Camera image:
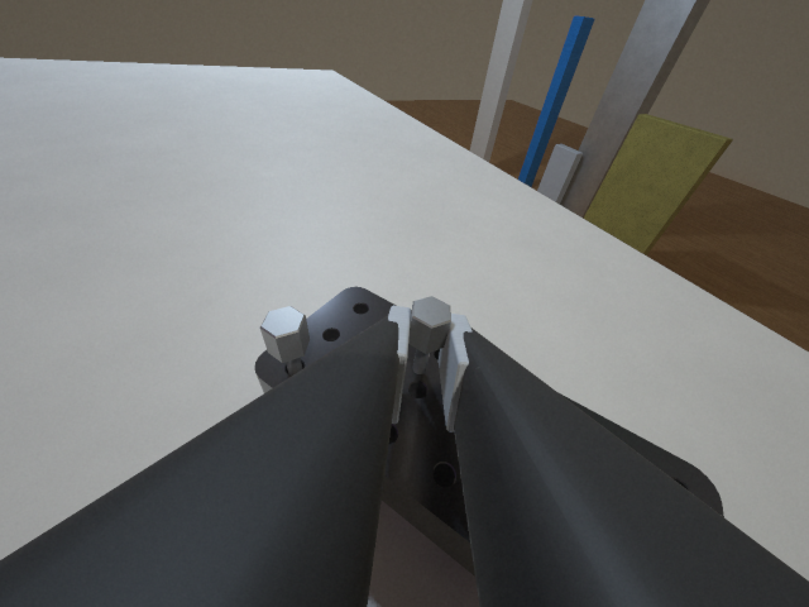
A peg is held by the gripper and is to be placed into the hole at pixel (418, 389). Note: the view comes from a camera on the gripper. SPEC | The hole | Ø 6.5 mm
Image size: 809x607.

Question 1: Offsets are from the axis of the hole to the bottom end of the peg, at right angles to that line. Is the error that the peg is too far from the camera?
Yes
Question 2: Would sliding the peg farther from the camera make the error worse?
Yes
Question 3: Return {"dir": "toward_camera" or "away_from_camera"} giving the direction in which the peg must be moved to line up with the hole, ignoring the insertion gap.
{"dir": "toward_camera"}
